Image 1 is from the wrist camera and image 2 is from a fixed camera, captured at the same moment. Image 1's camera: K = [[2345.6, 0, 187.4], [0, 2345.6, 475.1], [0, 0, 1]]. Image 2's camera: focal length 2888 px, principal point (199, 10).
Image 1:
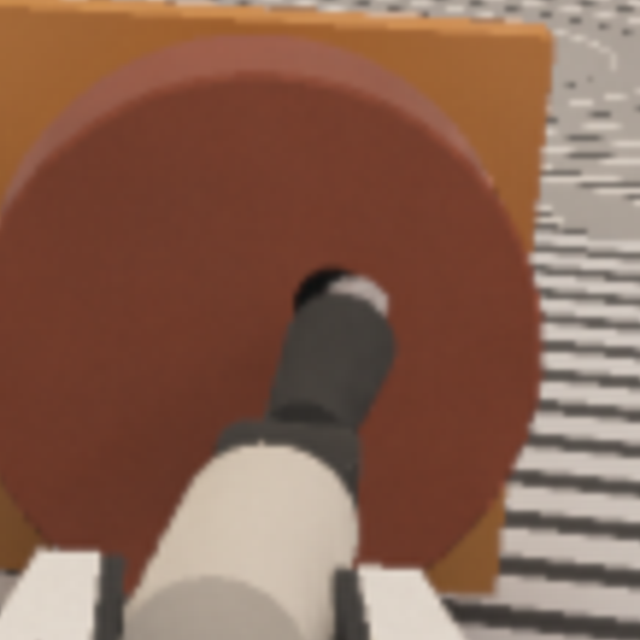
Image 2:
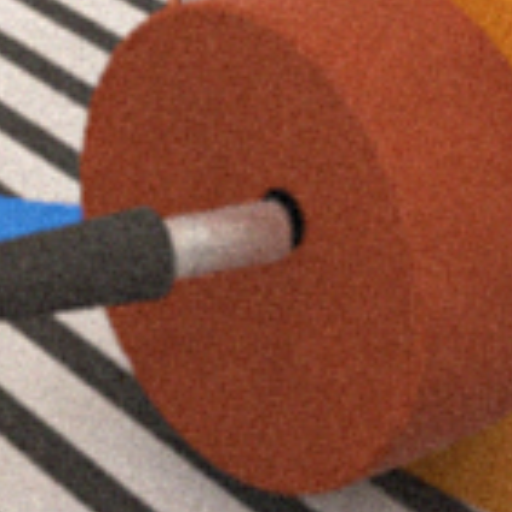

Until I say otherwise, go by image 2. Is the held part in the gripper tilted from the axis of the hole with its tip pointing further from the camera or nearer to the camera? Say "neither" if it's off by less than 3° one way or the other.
Nearer
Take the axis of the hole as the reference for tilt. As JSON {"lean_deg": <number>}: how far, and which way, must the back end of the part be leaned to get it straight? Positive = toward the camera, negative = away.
{"lean_deg": 6}
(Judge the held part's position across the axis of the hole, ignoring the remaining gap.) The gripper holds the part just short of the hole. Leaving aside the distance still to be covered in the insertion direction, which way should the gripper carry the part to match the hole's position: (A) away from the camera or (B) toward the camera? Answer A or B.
A
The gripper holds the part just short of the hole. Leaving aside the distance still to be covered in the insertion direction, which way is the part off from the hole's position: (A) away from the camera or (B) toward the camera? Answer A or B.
B
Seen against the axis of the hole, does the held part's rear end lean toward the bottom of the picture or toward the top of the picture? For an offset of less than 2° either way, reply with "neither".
Up
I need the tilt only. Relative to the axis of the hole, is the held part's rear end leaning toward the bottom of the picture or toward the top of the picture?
Up
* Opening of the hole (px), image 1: (331, 302)
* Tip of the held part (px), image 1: (354, 309)
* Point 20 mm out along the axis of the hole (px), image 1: (342, 361)
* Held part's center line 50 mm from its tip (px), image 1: (300, 447)
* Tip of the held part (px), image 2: (275, 229)
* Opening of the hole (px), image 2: (282, 219)
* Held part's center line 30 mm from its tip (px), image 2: (35, 274)
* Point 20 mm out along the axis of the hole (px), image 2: (144, 265)
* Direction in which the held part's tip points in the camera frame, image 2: [0.84, -0.12, 0.53]
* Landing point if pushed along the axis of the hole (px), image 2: (296, 222)
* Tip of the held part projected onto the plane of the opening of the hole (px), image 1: (352, 301)
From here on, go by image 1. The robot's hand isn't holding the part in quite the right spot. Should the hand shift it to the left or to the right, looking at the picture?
It should shift it to the left.
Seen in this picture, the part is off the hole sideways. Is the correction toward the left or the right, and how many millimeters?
Toward the left, 2 mm
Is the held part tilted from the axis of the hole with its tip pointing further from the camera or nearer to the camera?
Further
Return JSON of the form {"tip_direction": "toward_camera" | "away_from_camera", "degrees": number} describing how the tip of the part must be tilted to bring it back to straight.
{"tip_direction": "toward_camera", "degrees": 5}
